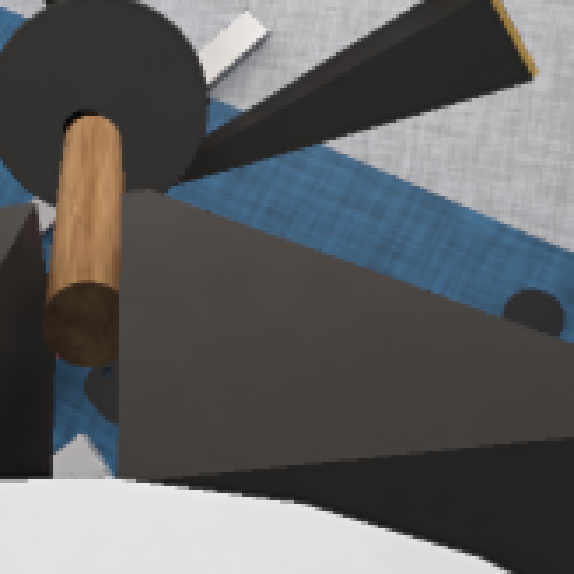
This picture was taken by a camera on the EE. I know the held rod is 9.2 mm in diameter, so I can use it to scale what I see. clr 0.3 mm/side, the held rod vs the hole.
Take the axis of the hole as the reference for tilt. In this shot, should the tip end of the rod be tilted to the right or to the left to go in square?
It should be tilted to the left.

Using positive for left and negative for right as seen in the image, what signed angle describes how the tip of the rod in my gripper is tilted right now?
-2°

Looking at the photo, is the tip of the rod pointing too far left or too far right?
It's pointing too far right.

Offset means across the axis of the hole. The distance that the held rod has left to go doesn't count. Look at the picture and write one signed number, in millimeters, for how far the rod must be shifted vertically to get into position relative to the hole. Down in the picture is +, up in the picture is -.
+4.4 mm

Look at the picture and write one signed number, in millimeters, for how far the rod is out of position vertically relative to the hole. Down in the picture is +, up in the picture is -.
-4.4 mm

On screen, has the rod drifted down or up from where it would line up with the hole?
Up

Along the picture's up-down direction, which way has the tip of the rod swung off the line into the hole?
Upward

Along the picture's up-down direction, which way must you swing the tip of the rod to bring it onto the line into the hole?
Downward
